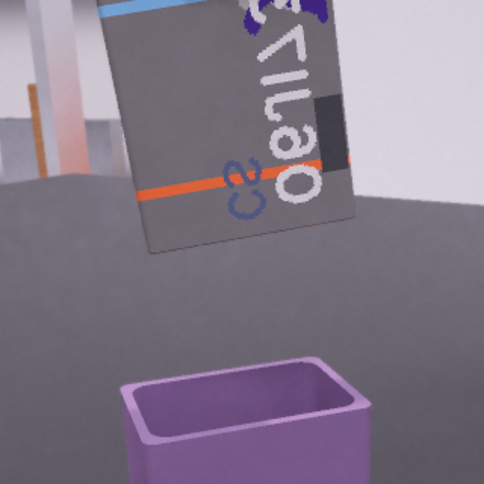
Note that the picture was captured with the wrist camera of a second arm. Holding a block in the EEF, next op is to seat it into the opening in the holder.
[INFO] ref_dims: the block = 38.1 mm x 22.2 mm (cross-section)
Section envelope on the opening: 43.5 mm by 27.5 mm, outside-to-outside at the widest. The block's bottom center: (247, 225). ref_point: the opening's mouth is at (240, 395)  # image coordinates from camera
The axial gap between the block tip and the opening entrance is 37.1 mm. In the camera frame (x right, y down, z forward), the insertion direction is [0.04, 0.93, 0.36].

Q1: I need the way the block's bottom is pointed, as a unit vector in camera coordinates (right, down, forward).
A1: [0.16, 0.93, 0.34]

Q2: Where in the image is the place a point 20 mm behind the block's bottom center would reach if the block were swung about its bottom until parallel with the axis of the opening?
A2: (242, 116)

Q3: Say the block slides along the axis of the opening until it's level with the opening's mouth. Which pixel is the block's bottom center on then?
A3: (254, 403)

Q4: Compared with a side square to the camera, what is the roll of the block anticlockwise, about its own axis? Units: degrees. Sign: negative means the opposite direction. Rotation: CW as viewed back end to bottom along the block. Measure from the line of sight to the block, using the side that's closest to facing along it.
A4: 4

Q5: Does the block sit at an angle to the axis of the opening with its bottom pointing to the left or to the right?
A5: Right

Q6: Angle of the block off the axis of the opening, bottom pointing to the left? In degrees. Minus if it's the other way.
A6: -7

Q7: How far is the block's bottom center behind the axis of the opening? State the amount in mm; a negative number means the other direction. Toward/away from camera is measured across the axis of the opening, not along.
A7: -4.2

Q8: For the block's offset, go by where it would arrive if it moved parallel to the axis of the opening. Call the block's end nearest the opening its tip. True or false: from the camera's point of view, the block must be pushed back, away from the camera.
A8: True

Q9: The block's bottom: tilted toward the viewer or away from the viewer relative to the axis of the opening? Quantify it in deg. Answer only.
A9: 1° toward

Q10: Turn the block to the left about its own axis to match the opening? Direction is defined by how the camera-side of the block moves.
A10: No

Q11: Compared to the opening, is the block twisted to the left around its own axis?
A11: Yes
